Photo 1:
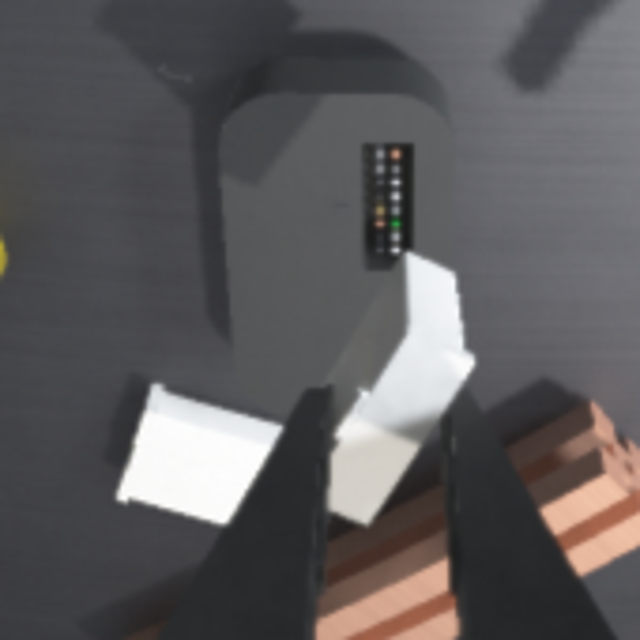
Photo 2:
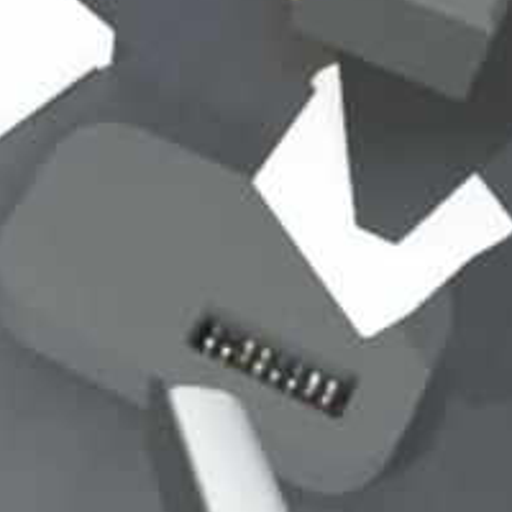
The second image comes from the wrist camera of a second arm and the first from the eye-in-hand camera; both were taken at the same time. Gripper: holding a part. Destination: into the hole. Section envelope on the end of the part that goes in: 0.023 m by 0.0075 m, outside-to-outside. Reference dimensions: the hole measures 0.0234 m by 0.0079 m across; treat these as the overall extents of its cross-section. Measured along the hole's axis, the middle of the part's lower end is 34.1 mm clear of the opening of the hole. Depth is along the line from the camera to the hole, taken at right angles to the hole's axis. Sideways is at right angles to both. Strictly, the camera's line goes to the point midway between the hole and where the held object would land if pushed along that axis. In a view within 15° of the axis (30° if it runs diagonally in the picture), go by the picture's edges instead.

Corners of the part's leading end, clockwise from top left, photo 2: (251,180), (299,155), (412,310), (364,338)
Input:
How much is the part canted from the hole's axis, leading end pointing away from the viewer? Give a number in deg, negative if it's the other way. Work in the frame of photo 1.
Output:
11
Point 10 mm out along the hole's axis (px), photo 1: (388,244)
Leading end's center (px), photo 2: (330,244)
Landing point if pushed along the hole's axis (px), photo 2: (286,365)
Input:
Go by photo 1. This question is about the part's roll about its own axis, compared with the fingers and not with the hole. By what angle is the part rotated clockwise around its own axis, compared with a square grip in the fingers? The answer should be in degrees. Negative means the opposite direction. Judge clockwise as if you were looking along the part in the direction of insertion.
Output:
28
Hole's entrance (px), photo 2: (272,359)
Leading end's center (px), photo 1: (386,333)
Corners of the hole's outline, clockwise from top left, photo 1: (361,142), (415,142), (413,271), (362,271)
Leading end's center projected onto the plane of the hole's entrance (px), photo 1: (386,196)
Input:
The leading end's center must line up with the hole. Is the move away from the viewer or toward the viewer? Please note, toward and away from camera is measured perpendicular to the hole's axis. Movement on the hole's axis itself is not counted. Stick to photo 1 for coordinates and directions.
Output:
Away
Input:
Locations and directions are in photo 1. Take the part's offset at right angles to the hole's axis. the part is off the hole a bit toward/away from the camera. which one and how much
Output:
toward, 2.1 mm
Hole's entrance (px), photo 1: (388,208)
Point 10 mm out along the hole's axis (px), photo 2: (283,327)
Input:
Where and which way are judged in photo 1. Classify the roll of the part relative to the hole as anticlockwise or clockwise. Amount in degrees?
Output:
Clockwise, 28 degrees
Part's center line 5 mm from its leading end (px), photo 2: (345,227)
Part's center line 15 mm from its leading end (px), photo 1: (387,388)
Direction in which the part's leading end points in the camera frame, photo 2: [-0.15, 0.45, 0.88]
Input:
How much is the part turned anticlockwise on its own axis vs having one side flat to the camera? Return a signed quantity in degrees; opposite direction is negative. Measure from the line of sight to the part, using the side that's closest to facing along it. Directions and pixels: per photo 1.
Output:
-28
